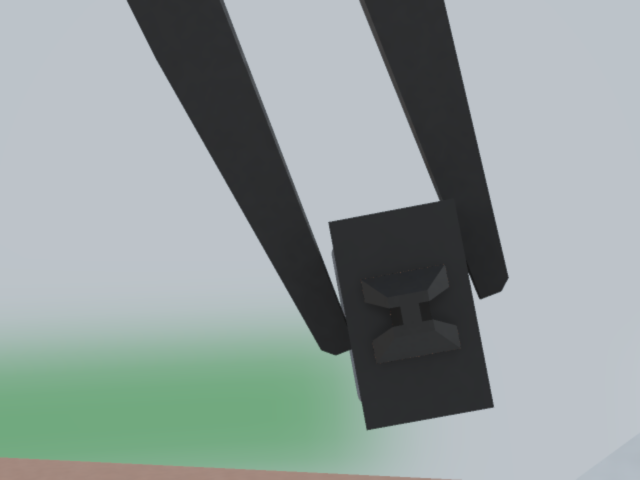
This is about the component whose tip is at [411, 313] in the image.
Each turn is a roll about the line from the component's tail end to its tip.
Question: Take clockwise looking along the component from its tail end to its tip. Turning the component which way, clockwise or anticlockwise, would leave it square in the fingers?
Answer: clockwise
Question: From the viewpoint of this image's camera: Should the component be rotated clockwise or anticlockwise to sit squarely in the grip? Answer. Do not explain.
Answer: anticlockwise
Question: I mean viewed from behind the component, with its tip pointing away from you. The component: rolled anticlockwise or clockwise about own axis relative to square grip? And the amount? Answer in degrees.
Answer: 11° anticlockwise
